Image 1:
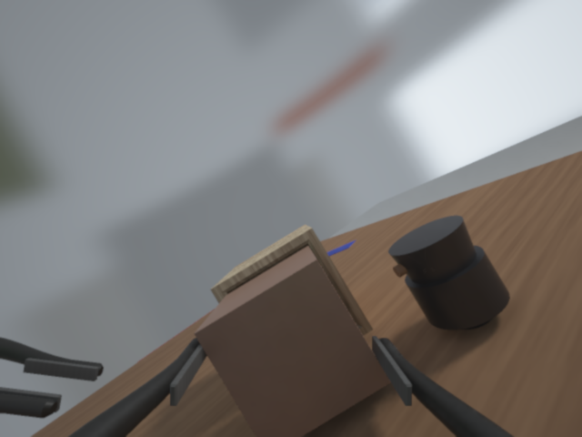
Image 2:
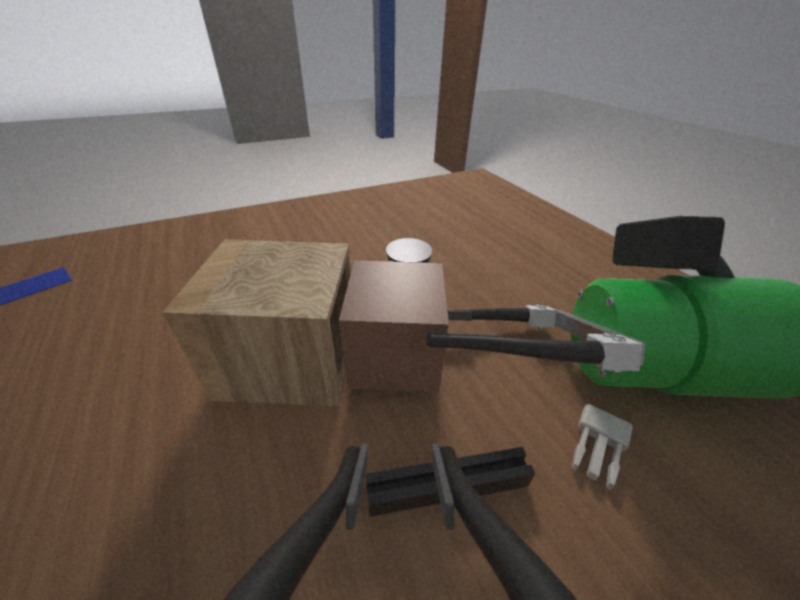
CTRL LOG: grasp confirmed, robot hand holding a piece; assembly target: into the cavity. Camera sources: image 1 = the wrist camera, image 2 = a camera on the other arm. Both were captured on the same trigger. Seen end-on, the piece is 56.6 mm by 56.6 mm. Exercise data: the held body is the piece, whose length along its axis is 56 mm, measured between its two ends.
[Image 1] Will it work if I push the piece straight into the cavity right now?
Yes. It's lined up and straight, so push it straight in.

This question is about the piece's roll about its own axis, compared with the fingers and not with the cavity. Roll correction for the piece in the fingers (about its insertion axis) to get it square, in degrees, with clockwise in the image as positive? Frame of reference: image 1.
31°

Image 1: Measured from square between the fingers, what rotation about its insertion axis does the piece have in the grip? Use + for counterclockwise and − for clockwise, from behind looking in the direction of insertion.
31°
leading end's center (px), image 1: (292, 311)
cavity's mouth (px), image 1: (291, 309)
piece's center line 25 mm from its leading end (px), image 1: (292, 327)
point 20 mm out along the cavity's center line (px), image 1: (292, 321)
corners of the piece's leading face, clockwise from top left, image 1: (226, 295), (308, 245), (358, 328), (275, 377)
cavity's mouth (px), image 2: (344, 323)
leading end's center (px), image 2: (350, 323)
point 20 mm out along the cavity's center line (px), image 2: (376, 324)
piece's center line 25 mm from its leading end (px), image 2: (390, 324)
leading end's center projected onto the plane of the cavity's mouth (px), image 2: (344, 323)
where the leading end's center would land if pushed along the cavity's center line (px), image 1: (292, 309)
